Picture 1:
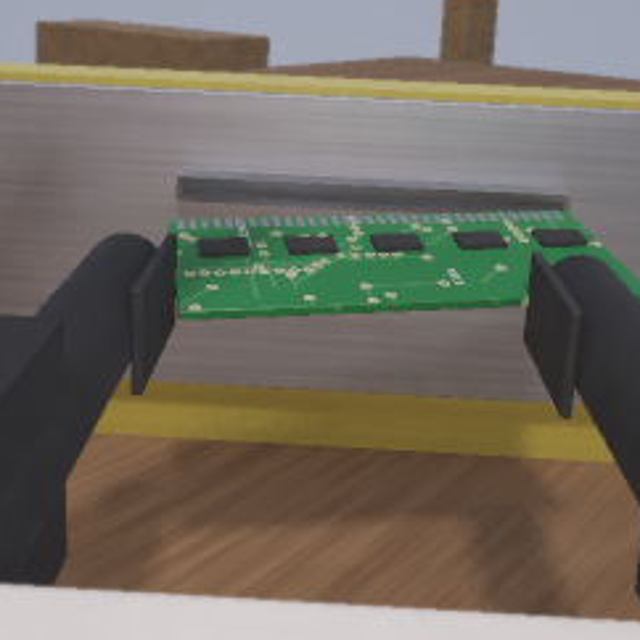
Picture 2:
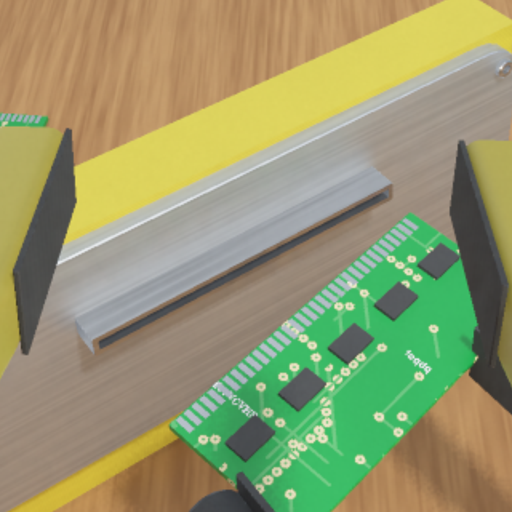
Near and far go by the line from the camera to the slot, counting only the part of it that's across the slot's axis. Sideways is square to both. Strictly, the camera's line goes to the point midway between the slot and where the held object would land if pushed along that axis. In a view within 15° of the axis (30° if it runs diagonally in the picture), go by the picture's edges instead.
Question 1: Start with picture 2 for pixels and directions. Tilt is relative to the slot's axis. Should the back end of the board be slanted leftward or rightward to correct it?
It should be slanted leftward.

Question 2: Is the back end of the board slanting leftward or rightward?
It slants rightward.

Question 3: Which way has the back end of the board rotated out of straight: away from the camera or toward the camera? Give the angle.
Away from the camera, 14°

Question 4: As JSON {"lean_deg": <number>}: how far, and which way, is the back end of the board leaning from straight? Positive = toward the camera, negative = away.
{"lean_deg": -14}

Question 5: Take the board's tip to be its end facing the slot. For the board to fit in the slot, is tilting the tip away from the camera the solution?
Yes
